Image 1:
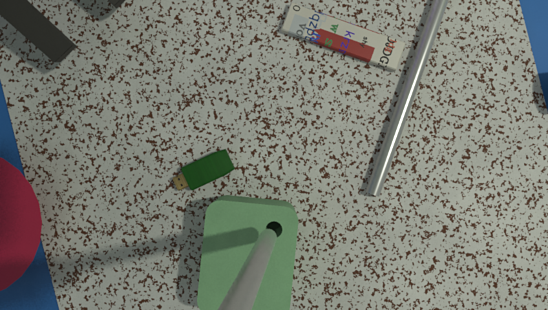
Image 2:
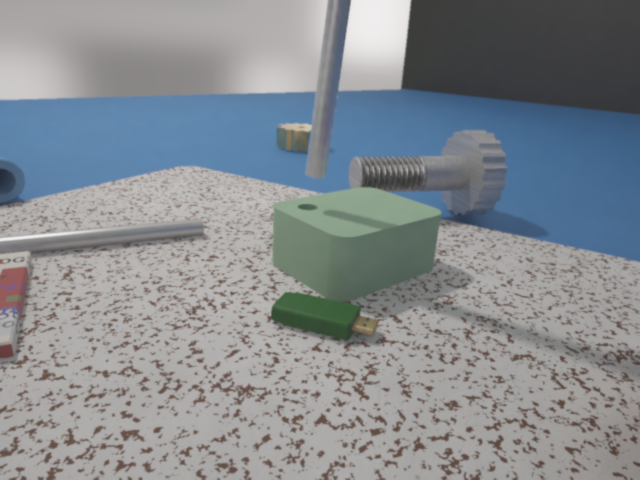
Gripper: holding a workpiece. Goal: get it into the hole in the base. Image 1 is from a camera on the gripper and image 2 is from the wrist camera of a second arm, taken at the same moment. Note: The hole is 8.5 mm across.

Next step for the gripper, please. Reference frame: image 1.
Tilt the workpiece's rear end 5 deg right, pivoting on its tip. Move the workpiece 2.7 mm right and 0.9 mm up in the image. Then guide it straight in.
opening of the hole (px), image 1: (273, 229)
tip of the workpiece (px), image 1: (268, 237)
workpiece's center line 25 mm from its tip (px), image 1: (261, 252)
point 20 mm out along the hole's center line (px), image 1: (273, 238)
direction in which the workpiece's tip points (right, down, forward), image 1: [0.09, -0.02, 1.00]
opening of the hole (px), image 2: (307, 207)
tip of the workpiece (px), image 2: (315, 175)
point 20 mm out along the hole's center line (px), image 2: (309, 158)
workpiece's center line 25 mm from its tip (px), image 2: (324, 110)
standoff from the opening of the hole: 13.8 mm
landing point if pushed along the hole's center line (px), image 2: (313, 208)
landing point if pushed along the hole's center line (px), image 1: (268, 231)
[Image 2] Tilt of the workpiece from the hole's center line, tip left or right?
left
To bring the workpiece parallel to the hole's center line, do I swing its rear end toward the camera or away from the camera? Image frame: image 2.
away
